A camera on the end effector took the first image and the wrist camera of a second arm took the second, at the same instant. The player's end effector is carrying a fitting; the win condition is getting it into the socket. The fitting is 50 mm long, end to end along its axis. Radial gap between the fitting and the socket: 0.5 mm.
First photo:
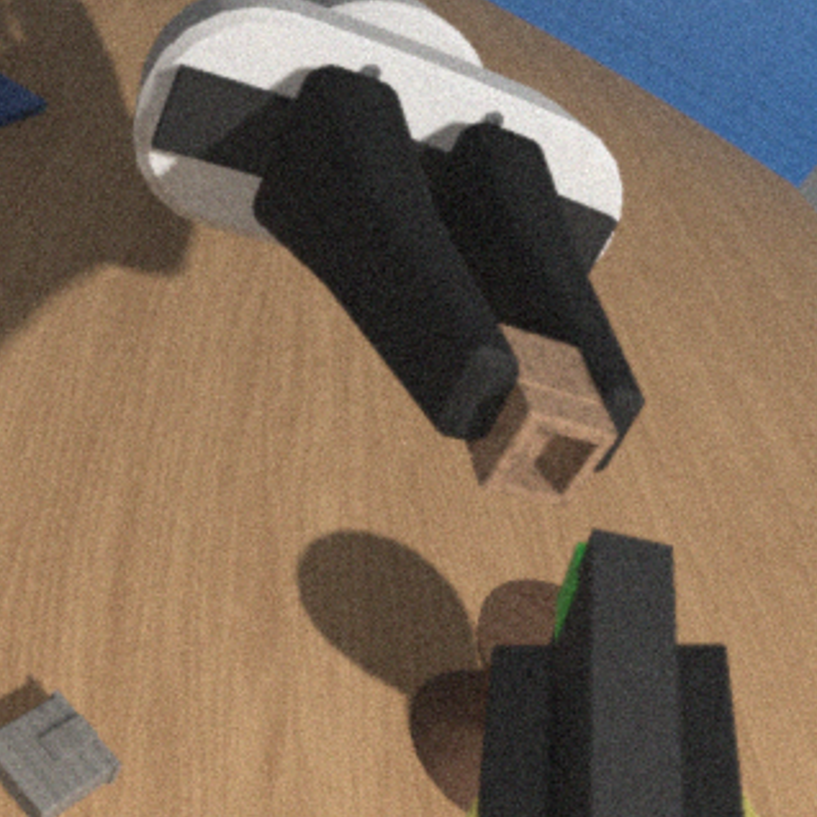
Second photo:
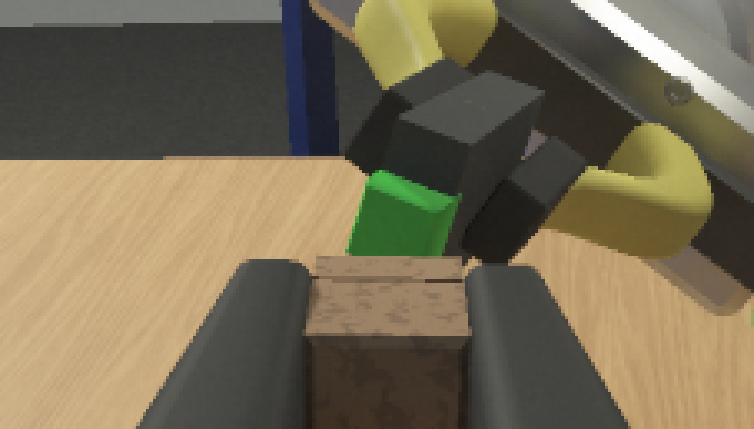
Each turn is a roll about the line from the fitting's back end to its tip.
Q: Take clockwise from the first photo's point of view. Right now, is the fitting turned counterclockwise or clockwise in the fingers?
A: Clockwise

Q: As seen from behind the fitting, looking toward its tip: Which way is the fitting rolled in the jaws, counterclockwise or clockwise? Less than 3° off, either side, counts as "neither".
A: Clockwise

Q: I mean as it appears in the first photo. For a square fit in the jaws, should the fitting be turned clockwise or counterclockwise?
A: Counterclockwise
